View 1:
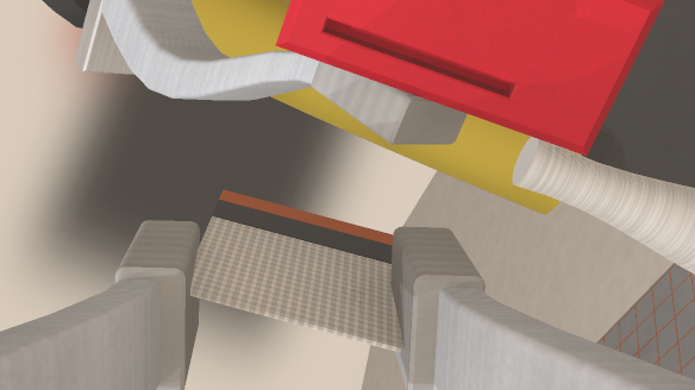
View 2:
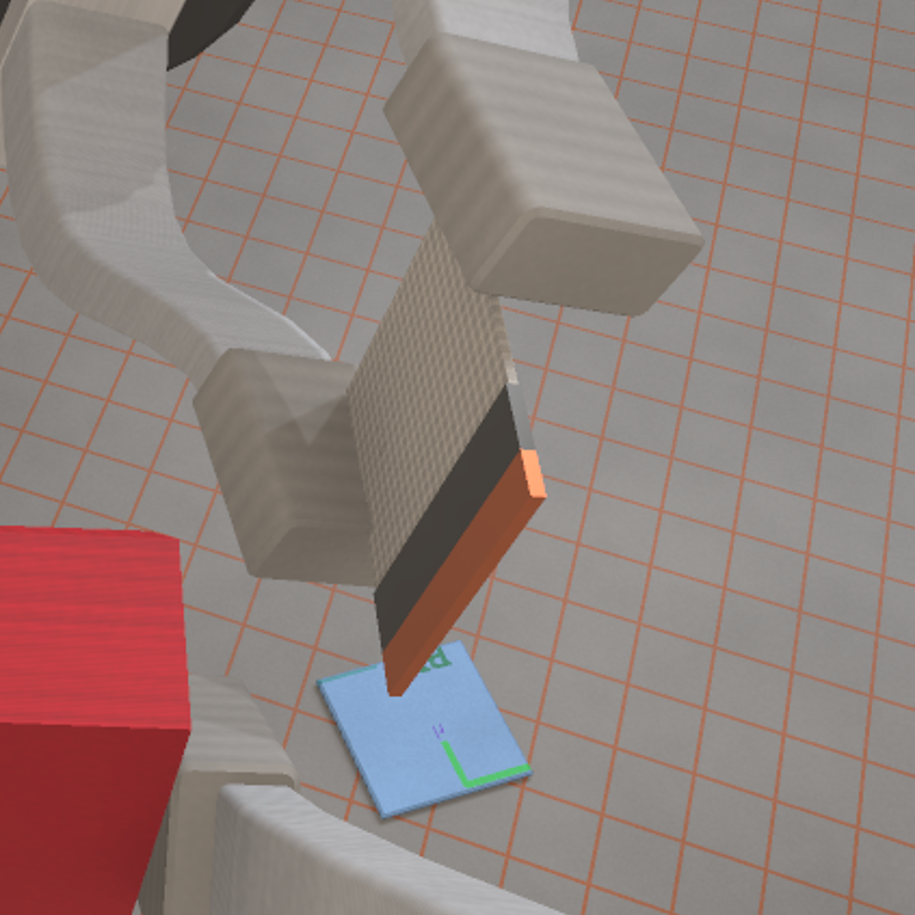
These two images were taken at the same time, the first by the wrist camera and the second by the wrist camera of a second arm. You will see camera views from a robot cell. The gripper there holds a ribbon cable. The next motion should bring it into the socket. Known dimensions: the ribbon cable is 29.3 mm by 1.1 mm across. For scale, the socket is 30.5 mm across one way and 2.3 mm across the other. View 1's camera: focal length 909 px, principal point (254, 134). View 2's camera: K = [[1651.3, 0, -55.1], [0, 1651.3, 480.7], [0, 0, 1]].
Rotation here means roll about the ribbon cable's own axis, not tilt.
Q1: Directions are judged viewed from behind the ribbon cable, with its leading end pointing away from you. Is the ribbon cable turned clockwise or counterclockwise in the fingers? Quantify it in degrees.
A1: 12 degrees clockwise
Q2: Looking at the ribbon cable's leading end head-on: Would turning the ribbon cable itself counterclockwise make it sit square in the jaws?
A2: No
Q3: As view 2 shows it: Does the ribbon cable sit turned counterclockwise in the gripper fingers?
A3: Yes
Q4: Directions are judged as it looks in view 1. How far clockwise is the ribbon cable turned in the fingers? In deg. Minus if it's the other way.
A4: 12
